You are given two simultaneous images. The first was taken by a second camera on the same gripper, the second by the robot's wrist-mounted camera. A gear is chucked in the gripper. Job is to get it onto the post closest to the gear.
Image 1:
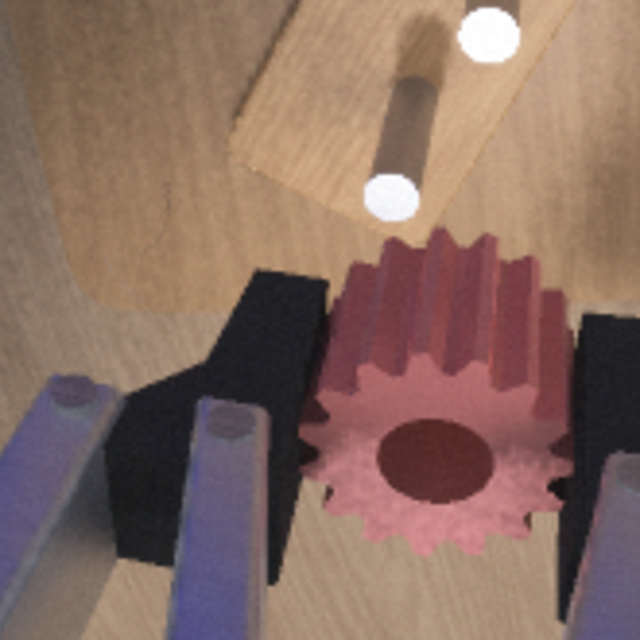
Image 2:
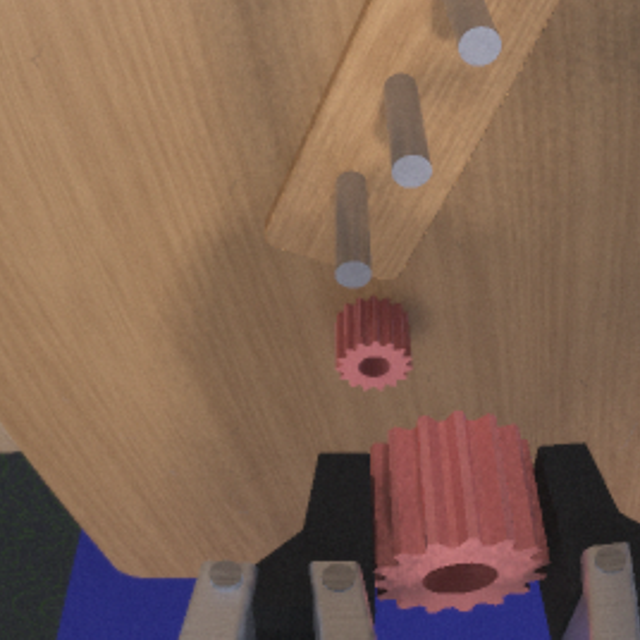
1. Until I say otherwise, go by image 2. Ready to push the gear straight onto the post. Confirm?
Yes. It's lined up and straight, so guide it straight on.
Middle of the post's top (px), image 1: (489, 36)
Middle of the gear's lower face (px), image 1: (451, 329)
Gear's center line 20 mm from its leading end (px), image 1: (437, 440)
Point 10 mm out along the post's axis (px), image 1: (486, 59)
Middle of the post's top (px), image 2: (411, 171)
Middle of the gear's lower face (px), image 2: (447, 458)
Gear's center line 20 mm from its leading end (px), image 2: (458, 559)
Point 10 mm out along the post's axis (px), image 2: (415, 195)
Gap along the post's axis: 86 mm
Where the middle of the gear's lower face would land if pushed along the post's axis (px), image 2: (412, 171)
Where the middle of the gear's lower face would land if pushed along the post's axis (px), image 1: (488, 35)
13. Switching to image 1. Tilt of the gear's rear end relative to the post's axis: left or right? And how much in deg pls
0°
